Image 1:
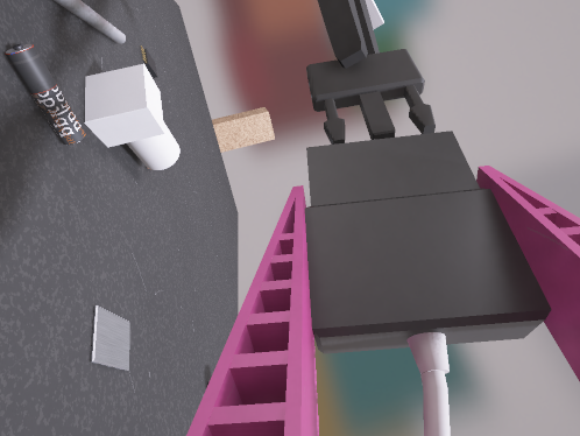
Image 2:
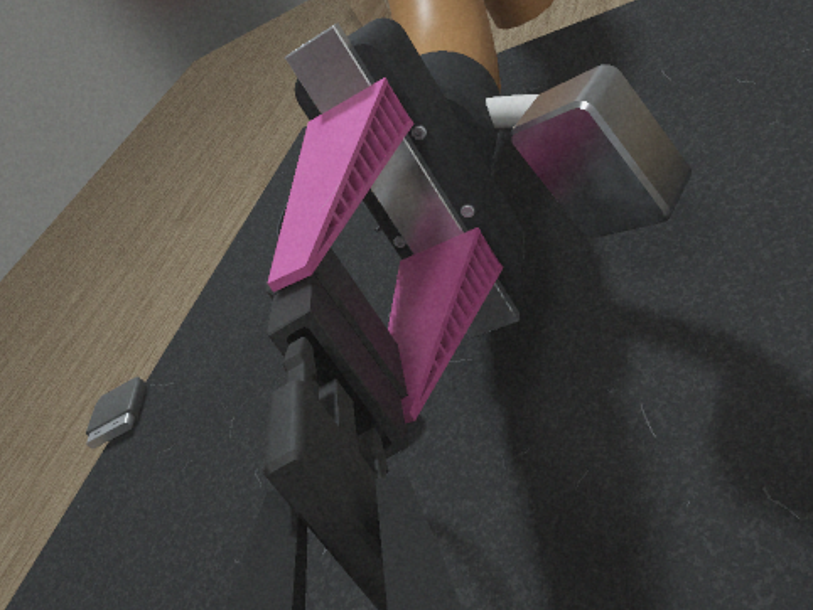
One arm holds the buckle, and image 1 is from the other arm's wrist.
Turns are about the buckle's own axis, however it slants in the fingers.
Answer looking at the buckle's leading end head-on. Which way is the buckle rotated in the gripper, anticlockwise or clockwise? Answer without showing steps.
Clockwise
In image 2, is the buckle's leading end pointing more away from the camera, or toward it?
Away
